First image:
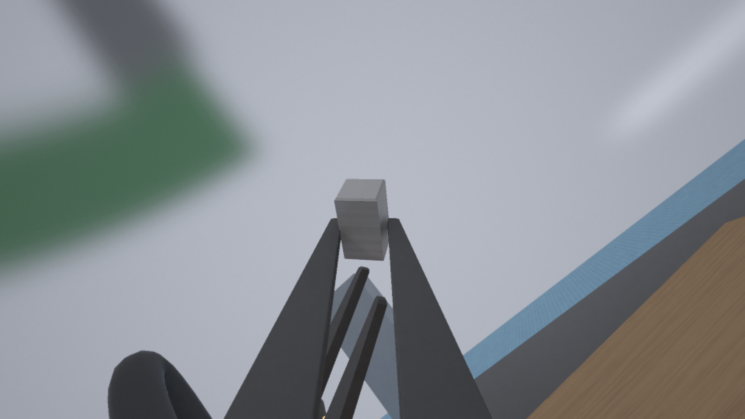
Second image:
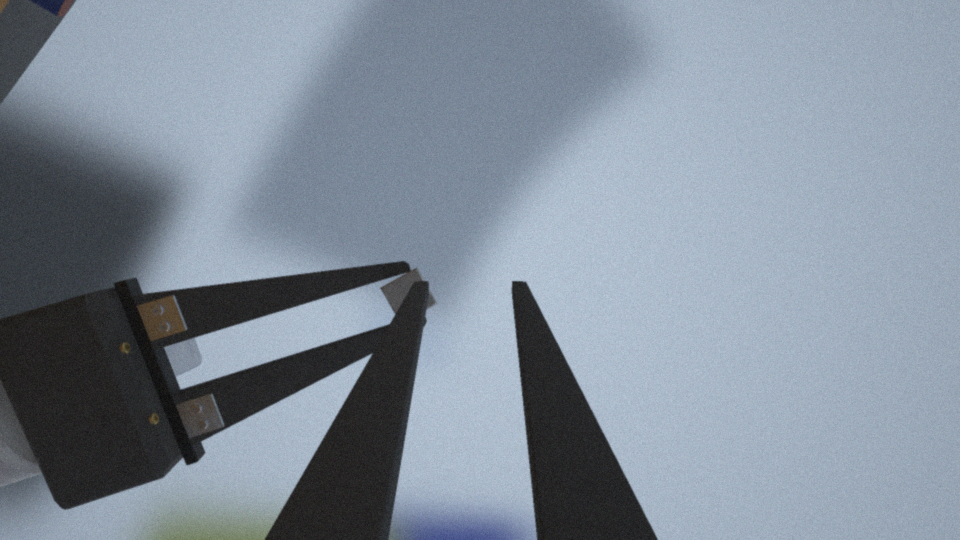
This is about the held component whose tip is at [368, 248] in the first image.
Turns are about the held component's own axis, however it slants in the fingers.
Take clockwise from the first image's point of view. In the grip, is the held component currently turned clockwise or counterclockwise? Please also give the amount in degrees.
11.8° clockwise
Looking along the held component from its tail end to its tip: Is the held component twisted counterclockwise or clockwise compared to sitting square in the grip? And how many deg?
11.8° clockwise
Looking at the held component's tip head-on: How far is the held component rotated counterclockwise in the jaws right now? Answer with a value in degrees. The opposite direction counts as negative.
11.8
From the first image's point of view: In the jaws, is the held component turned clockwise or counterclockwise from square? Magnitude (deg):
11.8° clockwise
